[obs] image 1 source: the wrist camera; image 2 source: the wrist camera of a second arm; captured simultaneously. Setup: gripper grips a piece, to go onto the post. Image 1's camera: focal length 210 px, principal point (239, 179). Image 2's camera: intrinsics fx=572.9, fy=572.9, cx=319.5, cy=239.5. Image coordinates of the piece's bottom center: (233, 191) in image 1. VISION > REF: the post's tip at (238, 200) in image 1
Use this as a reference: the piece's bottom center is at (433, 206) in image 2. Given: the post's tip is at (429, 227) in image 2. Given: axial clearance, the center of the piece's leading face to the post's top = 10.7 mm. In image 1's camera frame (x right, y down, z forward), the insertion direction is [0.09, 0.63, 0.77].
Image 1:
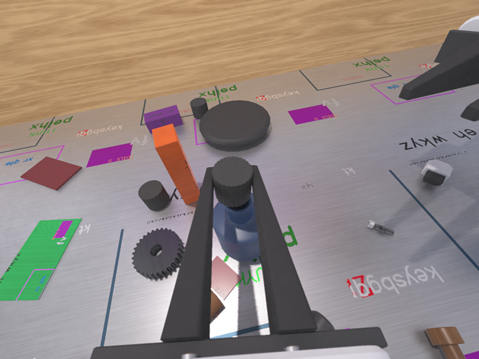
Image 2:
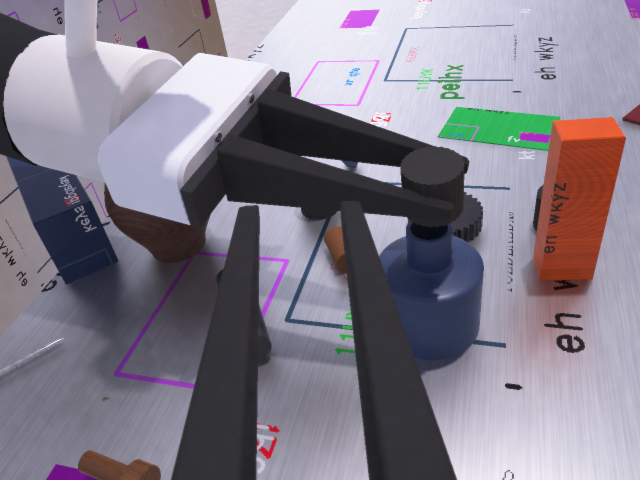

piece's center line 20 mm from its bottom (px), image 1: (232, 174)
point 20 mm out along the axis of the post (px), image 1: (235, 185)
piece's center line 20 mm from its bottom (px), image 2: (432, 172)
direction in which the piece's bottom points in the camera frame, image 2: [0.16, 0.71, 0.68]
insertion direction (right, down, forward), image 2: [0.12, 0.77, 0.62]
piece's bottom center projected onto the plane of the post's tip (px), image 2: (433, 224)
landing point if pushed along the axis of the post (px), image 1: (234, 199)

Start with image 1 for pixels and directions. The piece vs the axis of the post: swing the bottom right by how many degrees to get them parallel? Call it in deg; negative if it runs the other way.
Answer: +5

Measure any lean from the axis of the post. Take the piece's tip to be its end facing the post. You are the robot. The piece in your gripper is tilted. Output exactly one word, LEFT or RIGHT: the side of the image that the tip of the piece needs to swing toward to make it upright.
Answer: RIGHT

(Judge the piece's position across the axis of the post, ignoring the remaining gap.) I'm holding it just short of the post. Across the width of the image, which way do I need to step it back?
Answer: To the right.

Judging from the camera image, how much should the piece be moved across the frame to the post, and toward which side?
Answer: 3 mm toward the right

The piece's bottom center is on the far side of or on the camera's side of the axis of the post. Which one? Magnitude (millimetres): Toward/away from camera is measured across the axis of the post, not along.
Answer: far side, 2 mm

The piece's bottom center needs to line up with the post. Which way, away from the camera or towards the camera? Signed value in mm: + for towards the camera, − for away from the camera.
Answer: +2

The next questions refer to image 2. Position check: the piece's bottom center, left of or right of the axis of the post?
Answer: right

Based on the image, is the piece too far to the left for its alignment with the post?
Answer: No

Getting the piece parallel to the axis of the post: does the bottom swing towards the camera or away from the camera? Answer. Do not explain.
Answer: towards

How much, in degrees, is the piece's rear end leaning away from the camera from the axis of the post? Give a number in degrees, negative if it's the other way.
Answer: -5
